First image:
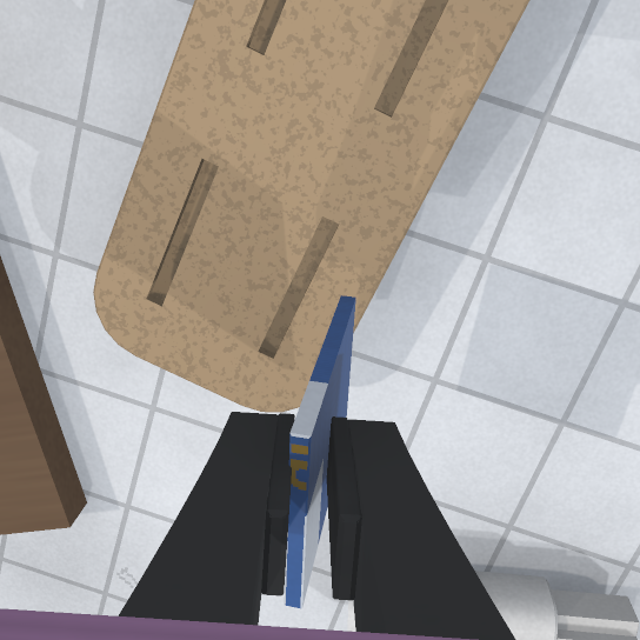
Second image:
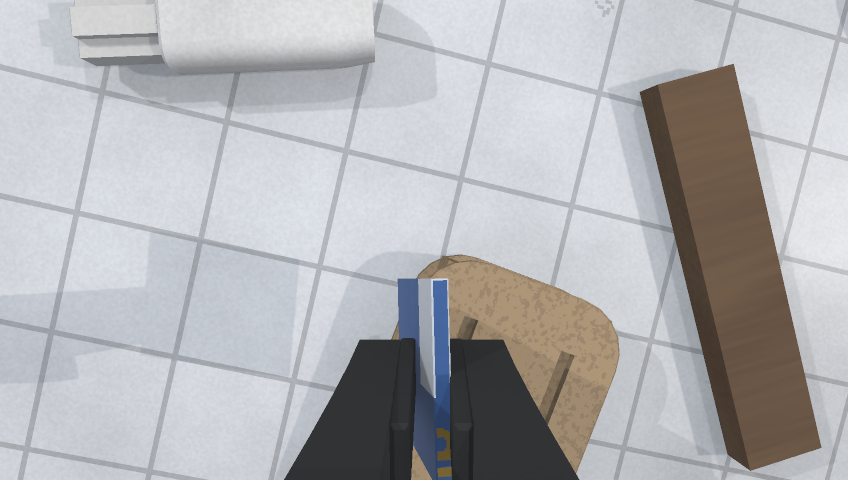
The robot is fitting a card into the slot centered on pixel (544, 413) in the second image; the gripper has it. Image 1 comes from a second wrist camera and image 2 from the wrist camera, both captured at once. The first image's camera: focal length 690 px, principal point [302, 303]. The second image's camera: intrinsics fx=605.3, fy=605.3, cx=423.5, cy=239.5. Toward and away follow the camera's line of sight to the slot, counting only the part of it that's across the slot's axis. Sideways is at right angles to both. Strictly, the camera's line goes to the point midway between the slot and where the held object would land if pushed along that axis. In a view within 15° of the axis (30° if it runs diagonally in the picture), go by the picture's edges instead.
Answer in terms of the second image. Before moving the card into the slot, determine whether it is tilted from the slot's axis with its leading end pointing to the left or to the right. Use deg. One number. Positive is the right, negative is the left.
-7.6
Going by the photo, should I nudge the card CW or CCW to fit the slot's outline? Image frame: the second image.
Nudge it 21.3° CW.
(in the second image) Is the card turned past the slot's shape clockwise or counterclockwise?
counterclockwise
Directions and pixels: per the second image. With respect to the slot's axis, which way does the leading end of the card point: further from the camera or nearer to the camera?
Further
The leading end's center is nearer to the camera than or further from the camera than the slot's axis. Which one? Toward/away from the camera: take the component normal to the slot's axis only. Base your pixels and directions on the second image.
Nearer
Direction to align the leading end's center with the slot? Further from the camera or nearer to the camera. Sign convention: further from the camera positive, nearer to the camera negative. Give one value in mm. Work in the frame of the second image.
26.8
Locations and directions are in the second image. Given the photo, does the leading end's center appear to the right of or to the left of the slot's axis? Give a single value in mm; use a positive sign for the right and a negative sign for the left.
-15.6
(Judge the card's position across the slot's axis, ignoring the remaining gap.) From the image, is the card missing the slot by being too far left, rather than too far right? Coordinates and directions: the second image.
Yes
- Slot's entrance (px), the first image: [181, 235]
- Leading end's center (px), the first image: [343, 370]
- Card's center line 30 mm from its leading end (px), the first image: [300, 515]
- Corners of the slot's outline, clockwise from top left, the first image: [201, 158], [218, 166], [161, 306], [146, 299]
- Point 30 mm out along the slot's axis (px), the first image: [106, 297]
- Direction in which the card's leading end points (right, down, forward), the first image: [0.21, -0.43, 0.88]
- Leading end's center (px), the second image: [405, 349]
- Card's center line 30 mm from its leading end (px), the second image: [439, 378]
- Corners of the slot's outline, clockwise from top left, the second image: [561, 350], [574, 355], [528, 475], [514, 471]
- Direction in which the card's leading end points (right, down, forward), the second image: [-0.17, 0.06, 0.98]
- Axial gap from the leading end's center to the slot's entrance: 9.6 mm
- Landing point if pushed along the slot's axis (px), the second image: [402, 337]
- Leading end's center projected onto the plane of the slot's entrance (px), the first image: [347, 344]
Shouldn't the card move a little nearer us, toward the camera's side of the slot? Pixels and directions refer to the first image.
Yes
